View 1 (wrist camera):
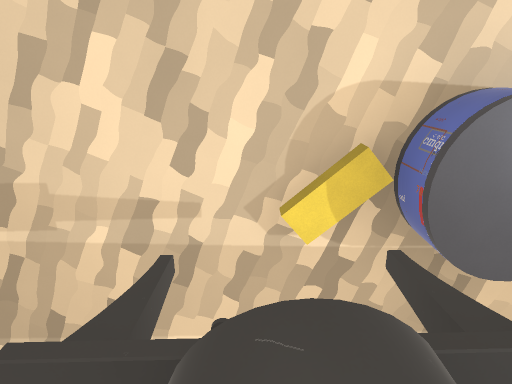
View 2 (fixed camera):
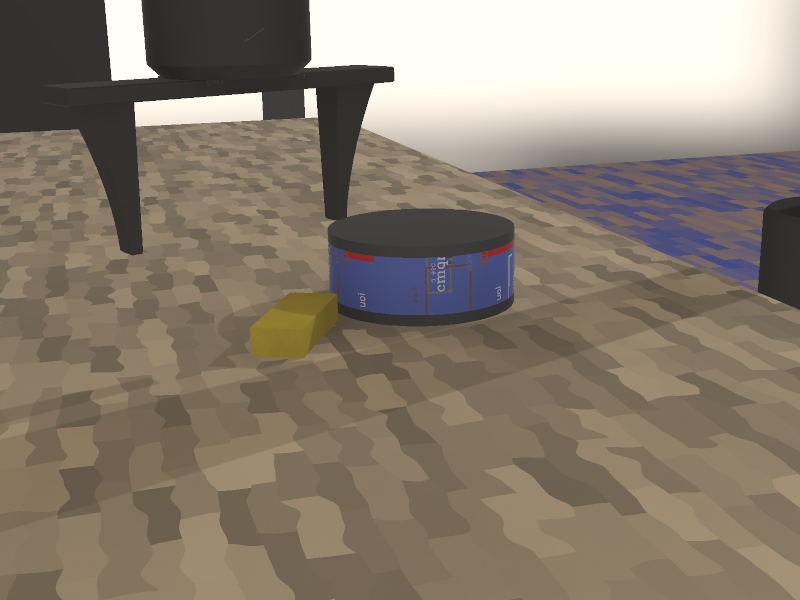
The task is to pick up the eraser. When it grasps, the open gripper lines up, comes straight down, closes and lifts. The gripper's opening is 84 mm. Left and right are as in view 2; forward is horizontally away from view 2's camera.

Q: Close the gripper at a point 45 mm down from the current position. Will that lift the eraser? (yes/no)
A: no
